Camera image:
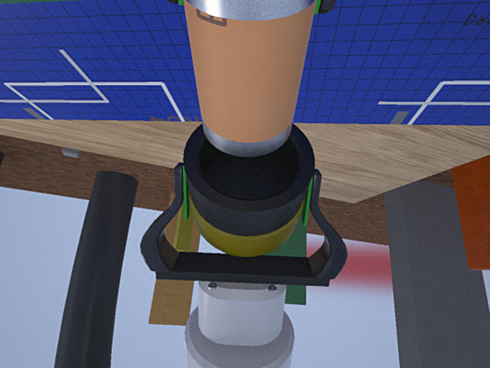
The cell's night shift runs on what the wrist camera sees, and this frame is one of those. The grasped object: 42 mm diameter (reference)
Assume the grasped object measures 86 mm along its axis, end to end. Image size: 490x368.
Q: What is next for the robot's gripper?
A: Move the grasped object 0.88 cm nearer to the camera. Then guide it straight in.
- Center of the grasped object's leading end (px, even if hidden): (247, 125)
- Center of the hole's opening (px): (249, 153)
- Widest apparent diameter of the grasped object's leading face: 79 px
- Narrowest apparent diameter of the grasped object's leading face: 56 px
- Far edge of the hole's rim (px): (251, 118)
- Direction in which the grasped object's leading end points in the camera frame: [-0.01, 0.56, 0.83]
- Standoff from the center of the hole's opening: 1.02 cm
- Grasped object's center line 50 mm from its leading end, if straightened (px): (252, 18)
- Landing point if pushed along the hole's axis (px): (246, 140)
